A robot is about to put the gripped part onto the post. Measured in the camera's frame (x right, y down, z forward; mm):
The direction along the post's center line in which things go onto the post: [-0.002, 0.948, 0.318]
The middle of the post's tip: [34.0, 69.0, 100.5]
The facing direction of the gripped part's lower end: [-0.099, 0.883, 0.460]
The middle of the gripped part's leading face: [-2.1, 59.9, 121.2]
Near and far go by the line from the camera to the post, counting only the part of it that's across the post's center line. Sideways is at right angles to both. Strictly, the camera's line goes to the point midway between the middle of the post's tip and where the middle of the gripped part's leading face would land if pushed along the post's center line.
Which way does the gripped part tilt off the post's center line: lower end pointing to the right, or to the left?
Left
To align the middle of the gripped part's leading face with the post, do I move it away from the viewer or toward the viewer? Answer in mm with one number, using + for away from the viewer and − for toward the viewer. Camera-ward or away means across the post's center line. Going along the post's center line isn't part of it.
-15
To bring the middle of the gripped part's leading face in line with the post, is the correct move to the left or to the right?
Right
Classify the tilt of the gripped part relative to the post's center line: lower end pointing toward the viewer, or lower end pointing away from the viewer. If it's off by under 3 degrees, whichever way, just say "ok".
Away
